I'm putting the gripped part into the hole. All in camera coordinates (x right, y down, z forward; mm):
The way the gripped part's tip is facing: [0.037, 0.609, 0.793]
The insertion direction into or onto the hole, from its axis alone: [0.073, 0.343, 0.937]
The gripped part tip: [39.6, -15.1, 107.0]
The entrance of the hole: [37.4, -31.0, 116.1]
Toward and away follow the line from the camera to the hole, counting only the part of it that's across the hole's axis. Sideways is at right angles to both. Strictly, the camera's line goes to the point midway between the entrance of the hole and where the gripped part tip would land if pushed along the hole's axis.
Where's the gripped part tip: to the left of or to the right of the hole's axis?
Right
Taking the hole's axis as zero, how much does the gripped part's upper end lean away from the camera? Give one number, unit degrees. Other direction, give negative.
+16
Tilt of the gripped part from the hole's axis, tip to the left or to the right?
Right
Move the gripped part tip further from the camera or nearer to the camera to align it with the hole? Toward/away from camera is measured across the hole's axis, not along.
Further
